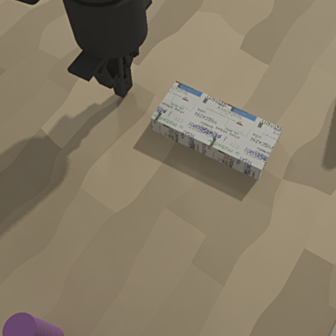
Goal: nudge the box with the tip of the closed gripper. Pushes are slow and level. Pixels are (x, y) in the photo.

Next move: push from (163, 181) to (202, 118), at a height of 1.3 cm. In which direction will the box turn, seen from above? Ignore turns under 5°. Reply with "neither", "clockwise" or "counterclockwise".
clockwise
